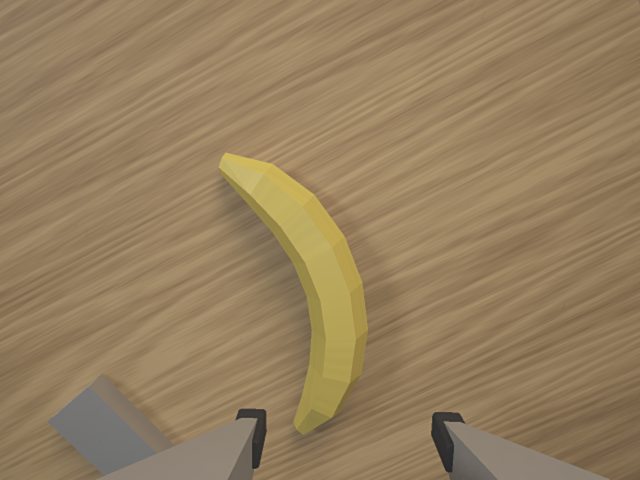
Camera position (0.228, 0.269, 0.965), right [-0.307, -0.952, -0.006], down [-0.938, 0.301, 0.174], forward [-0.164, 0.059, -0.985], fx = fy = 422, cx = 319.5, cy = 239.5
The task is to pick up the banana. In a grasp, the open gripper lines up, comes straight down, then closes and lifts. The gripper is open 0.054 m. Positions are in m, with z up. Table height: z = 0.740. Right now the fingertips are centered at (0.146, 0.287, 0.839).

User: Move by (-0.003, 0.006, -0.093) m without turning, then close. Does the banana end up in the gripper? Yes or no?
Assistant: Yes
